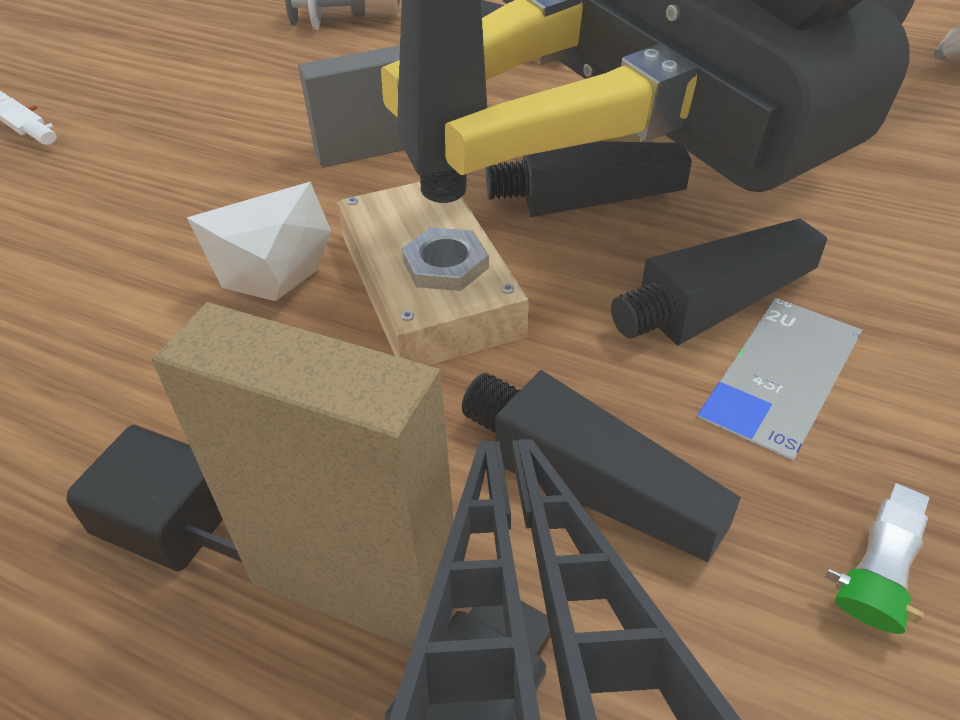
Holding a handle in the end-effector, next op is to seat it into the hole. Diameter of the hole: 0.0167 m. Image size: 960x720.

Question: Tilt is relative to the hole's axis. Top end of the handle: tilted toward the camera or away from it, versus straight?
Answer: Toward
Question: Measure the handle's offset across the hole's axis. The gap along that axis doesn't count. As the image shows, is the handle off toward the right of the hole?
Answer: Yes
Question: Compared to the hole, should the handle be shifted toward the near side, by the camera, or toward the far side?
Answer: Toward the near side, 2 mm.
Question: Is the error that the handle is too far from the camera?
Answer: Yes
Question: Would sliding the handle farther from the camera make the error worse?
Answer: Yes
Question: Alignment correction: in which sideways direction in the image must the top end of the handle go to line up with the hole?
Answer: Left
